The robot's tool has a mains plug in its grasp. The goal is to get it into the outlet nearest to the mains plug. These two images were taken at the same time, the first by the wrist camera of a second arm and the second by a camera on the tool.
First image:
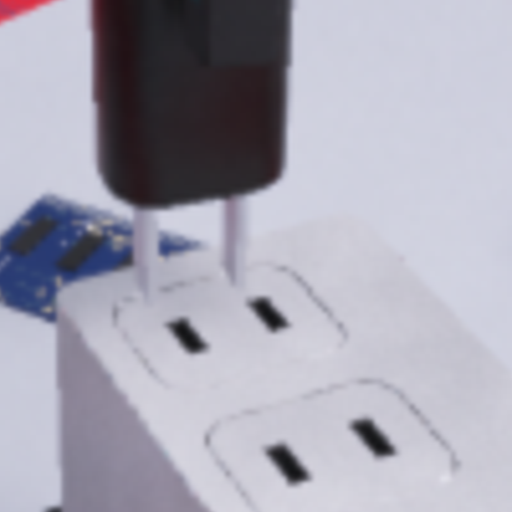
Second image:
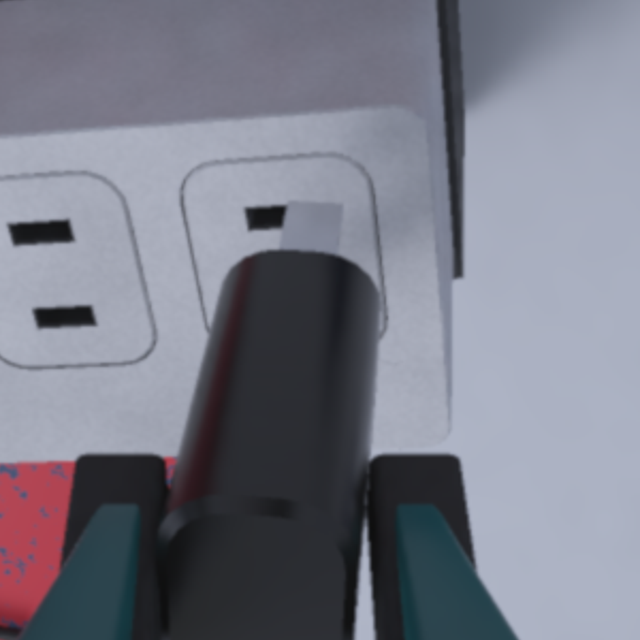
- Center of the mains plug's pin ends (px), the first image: (190, 286)
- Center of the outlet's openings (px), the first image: (228, 325)
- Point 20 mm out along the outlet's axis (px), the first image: (233, 202)
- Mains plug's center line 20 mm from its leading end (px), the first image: (190, 162)
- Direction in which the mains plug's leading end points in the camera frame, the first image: [-0.01, 0.71, 0.70]
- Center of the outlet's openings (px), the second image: (286, 261)
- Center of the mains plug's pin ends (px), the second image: (314, 253)
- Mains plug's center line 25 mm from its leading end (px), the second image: (293, 378)
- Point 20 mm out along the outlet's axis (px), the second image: (268, 358)
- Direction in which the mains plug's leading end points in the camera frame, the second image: [0.11, -0.61, 0.79]
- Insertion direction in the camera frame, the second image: [0.11, -0.62, 0.78]
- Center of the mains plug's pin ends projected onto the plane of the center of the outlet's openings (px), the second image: (317, 232)
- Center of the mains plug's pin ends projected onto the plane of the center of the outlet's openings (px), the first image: (189, 314)

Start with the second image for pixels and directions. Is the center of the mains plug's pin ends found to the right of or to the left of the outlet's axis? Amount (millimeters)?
Right, 3.2 mm

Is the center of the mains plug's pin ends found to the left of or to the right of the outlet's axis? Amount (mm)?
Right, 3.2 mm

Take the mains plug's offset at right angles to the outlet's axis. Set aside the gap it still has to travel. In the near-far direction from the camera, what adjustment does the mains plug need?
Move it farther from the camera.

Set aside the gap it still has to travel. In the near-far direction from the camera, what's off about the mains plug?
It's too near the camera.

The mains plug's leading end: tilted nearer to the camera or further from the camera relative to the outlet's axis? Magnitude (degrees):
Further, 1°

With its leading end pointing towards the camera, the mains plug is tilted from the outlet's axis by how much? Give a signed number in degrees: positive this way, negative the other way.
-1

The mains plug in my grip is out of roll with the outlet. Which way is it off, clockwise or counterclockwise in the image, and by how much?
Clockwise, by 8°.

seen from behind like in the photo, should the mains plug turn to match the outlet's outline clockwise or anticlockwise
anticlockwise

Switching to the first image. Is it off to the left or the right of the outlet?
left
